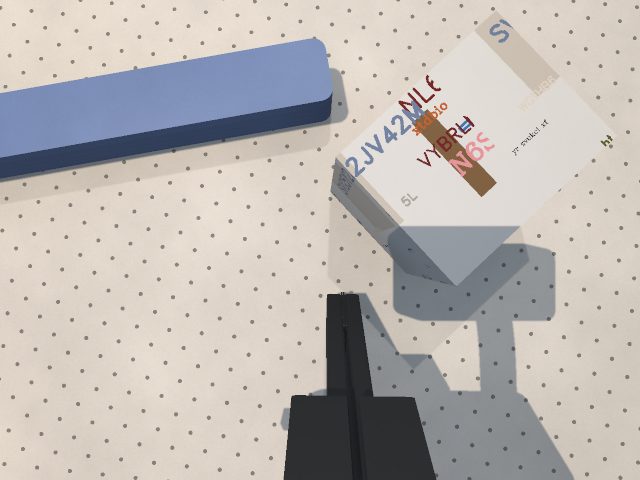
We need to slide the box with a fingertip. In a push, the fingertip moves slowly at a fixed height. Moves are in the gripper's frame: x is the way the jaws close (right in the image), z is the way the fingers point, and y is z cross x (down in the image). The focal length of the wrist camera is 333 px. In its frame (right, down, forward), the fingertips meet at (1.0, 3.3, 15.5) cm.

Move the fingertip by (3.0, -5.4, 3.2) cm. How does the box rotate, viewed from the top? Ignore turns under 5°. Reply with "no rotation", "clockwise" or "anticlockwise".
clockwise
